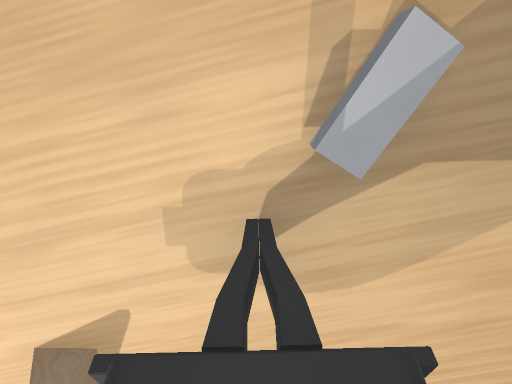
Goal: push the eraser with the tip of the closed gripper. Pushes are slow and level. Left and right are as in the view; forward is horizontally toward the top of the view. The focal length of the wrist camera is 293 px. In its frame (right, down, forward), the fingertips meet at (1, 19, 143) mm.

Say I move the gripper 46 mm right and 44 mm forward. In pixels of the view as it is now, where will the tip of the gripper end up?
(365, 141)

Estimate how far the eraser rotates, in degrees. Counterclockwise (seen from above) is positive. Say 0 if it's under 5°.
12
